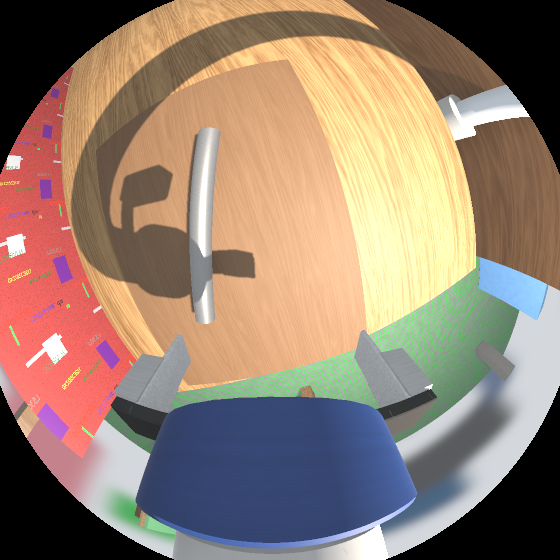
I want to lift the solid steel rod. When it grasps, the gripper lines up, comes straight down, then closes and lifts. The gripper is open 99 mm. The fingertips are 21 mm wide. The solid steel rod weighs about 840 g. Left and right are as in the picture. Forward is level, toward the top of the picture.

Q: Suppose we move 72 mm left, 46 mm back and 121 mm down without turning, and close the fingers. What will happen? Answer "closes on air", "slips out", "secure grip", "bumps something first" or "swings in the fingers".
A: swings in the fingers

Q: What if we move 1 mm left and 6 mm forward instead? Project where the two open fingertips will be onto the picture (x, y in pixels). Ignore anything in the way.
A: (182, 341) and (356, 337)

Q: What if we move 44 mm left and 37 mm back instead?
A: (151, 379) and (281, 391)

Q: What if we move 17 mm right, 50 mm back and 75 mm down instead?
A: (240, 342) and (335, 338)

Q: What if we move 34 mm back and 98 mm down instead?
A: (227, 318) and (316, 316)

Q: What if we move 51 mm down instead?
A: (210, 309) and (332, 307)

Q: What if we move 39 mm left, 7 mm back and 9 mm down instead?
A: (147, 343) and (288, 351)

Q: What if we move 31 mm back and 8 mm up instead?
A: (196, 392) and (350, 388)

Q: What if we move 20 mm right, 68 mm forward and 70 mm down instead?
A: (233, 221) and (353, 222)
